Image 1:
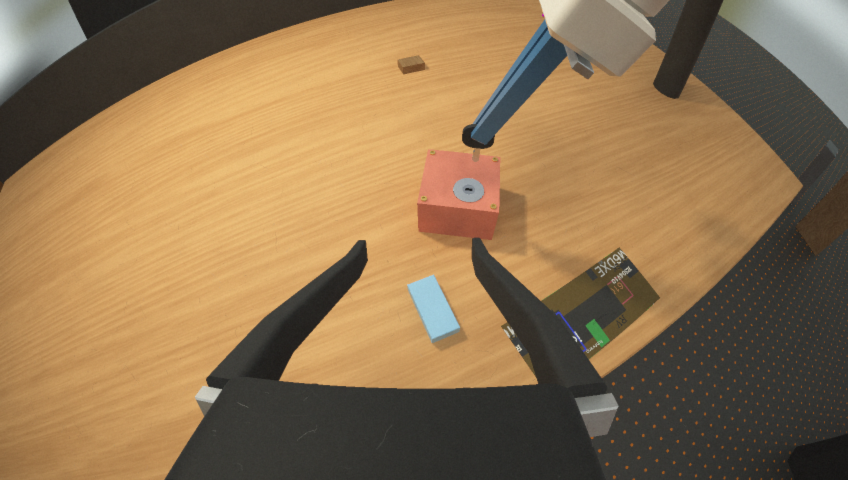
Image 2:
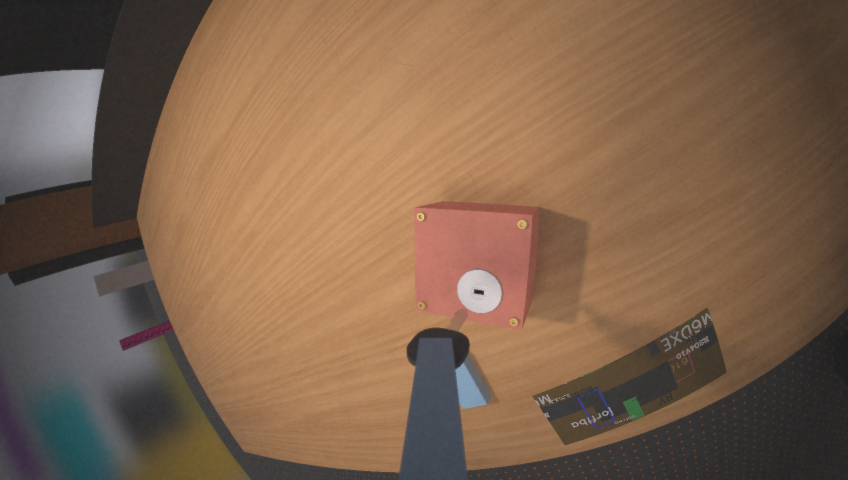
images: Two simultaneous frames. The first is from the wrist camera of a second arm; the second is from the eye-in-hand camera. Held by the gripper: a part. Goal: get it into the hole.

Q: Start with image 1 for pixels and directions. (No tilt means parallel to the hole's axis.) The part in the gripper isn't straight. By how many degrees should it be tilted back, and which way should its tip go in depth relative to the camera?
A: 8°, tip toward the camera
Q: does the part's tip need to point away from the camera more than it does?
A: no
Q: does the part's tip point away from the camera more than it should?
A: yes
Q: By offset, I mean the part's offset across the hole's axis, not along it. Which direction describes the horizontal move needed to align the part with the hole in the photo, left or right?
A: Left
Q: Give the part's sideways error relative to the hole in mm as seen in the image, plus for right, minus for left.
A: +2.3 mm
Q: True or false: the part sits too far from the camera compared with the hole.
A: True
